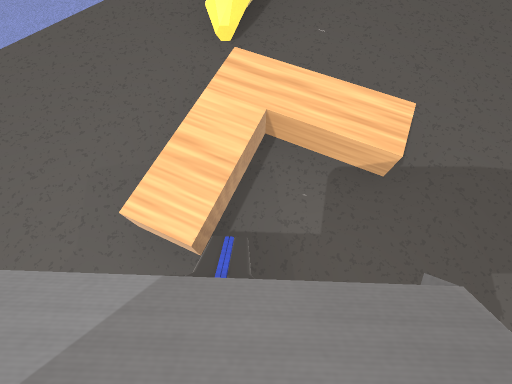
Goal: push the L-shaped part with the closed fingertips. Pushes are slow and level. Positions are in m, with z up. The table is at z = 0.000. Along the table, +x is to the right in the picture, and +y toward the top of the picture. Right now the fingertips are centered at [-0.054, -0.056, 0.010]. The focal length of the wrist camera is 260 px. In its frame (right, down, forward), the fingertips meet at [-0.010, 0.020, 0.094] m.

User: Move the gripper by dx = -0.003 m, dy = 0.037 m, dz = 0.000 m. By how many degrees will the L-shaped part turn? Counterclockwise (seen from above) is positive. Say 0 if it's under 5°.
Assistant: -15

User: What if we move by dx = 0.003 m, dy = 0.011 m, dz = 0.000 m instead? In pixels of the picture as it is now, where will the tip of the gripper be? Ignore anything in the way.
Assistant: [238, 220]
